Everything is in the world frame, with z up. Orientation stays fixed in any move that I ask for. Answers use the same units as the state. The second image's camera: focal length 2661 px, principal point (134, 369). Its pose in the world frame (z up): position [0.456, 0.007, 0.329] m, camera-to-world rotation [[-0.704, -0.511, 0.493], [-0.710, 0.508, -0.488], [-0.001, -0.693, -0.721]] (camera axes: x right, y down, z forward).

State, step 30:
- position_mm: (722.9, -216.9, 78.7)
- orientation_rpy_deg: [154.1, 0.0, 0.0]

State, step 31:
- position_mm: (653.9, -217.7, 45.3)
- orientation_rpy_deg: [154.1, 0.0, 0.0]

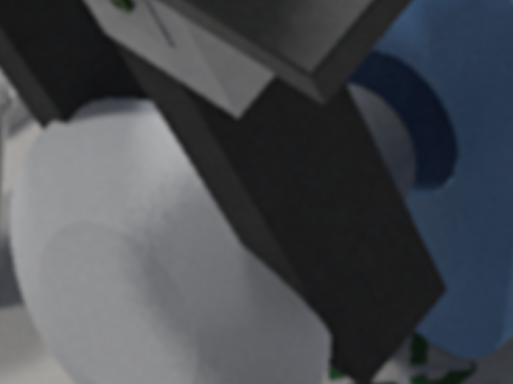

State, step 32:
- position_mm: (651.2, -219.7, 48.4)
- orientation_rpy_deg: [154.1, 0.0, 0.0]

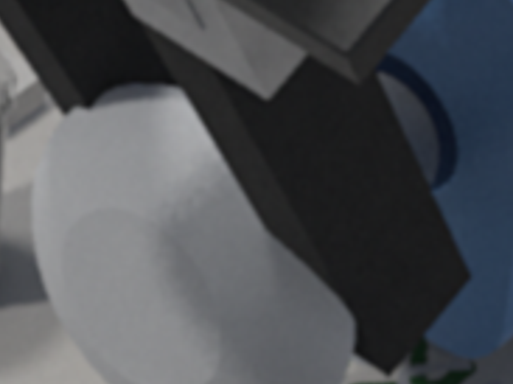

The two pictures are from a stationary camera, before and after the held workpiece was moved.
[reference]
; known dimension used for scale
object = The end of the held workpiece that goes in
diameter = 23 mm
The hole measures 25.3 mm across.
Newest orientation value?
[154.1, 0.0, 0.0]
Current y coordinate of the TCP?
-219.7 mm
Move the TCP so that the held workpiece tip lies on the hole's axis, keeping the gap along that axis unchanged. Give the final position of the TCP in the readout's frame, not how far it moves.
(651.3, -219.7, 48.7)
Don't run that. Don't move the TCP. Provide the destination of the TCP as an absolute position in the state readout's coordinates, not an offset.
(651.2, -219.7, 48.4)
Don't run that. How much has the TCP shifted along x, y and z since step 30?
(-71.7, -2.8, -30.3)
